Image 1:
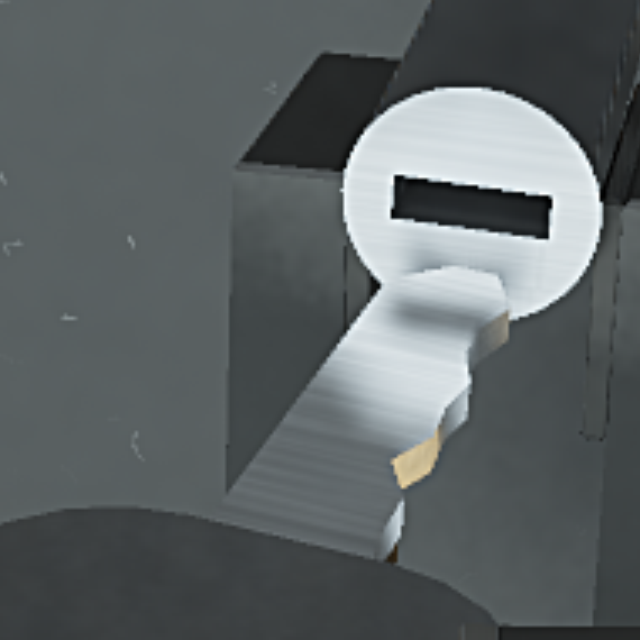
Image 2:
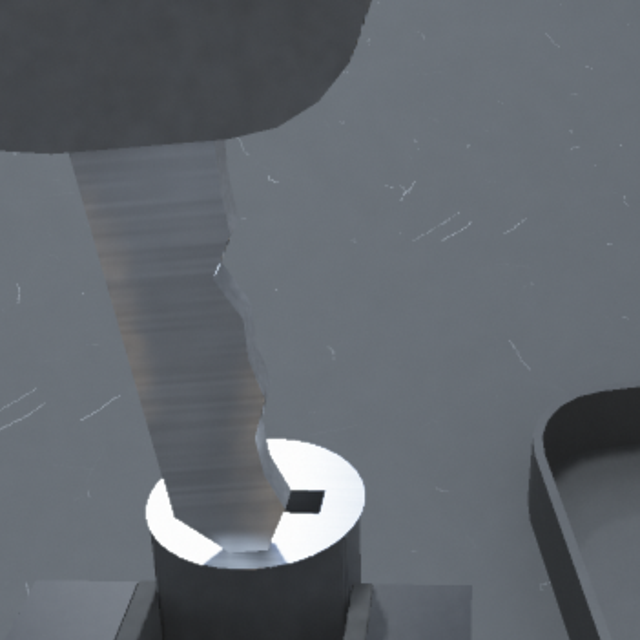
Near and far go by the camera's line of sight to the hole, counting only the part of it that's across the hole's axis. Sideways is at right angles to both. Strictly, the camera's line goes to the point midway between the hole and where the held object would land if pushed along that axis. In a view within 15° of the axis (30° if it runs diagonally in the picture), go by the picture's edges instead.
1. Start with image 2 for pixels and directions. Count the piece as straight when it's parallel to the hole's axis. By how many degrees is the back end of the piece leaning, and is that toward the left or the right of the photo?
8°, toward the left.

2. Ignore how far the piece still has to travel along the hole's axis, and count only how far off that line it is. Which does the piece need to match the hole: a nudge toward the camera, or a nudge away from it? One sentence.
It needs a nudge away from the camera.

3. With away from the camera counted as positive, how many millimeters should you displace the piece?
5 mm
